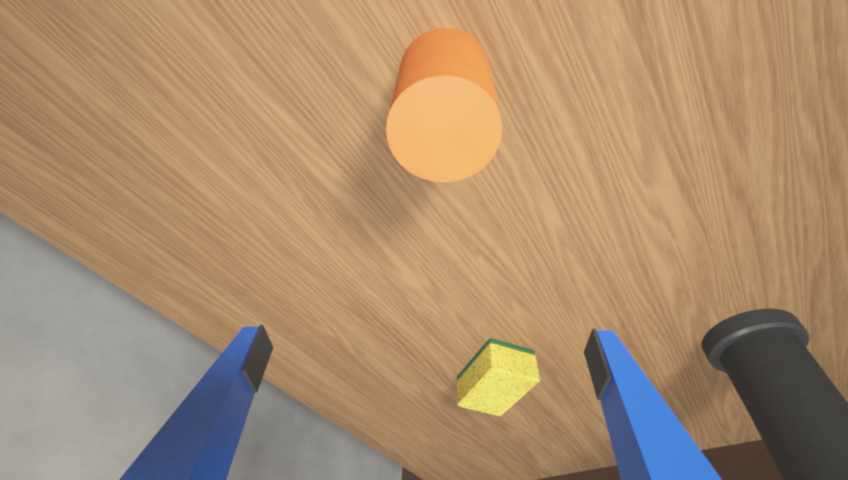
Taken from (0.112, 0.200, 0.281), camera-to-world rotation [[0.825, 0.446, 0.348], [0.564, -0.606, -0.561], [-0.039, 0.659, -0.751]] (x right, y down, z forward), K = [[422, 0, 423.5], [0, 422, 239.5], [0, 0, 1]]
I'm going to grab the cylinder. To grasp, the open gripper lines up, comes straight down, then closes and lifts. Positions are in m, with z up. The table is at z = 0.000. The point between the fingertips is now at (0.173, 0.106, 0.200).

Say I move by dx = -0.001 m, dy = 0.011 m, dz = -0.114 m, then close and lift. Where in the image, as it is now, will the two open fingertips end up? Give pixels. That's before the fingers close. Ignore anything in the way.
(345, 140) and (546, 138)

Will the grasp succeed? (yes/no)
no

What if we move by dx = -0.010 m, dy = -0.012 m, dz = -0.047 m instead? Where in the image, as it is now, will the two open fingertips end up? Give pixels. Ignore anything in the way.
(272, 248) and (518, 248)

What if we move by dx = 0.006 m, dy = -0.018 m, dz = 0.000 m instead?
(266, 366) and (558, 371)

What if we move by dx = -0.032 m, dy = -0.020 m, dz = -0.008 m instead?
(166, 310) and (466, 313)
